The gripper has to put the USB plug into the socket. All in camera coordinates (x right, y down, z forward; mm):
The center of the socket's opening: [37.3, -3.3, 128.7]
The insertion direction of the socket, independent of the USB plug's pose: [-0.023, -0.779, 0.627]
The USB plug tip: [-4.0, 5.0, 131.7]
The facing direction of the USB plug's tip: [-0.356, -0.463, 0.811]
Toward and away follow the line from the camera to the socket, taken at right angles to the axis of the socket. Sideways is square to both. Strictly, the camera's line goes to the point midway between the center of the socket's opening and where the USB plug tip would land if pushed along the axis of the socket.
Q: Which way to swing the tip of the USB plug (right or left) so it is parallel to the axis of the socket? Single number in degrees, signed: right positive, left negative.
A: 23
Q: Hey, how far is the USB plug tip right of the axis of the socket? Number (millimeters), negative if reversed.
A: -42
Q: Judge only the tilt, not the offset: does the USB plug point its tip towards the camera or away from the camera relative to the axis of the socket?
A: Away
